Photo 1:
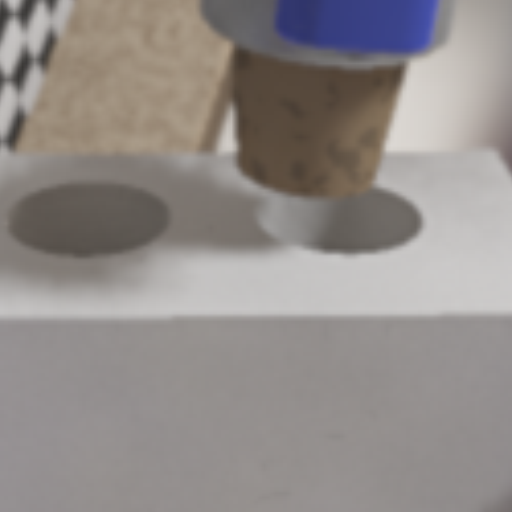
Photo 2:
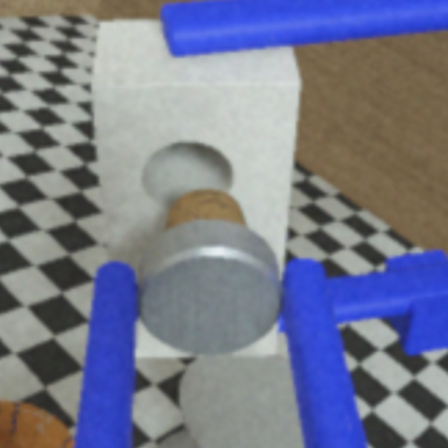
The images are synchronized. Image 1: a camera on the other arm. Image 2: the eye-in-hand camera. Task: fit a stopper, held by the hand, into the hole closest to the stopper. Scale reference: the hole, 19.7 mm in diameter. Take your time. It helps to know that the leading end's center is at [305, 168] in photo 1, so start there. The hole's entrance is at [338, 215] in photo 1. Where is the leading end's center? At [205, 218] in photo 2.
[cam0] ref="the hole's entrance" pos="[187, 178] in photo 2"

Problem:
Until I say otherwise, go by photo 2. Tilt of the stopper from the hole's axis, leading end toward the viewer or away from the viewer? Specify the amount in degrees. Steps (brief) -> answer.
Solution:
Leading end at [205, 218]
20 mm back along its center line: [209, 283]
If it were straight, that would be at [209, 288]
The difference has a component of 4.9 px toward the viewer
At about 3.68 px/mm, that's 4.9 / 3.68 = 1.3 mm
Its rear end leans asin(1.3 / 20) = 4° that way, so its leading end points away from the viewer
So: Away, 4°

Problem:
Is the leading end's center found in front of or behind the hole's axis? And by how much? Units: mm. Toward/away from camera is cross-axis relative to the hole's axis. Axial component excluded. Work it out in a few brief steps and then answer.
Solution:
Photo 2: leading end at [205, 218], hole at [187, 178]
Photo 1: leading end at [305, 168], hole at [338, 215]
Let g be the gap along the axis, d the offset away from photo 2's camera, and s the offset to the right in photo 2
s ≈ 3.4 mm
In photo 2 it looks 8.6 mm out along the axis: 0.62 g + 0.78 d - 0.01 s = 8.6
In photo 1 it looks 5.0 mm out along the axis: 0.89 g - 0.09 d - 0.44 s = 5.0
Solving: g = 7.8 mm, d = 4.9 mm
So: Behind, 4.9 mm
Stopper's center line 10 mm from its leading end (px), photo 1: [315, 85]
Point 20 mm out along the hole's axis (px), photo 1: [348, 55]
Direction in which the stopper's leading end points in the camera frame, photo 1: [-0.06, 0.92, 0.38]
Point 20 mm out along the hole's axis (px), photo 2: [189, 242]
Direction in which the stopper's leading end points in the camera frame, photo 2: [-0.01, -0.57, 0.82]
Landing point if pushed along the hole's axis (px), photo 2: [204, 195]
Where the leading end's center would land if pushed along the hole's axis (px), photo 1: [302, 229]

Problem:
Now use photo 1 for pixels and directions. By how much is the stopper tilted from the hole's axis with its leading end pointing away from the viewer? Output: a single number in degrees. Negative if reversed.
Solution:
-1

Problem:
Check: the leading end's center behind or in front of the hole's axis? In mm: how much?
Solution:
In front, 4.3 mm

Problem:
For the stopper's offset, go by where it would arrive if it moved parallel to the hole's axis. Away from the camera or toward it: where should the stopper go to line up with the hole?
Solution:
Away from it
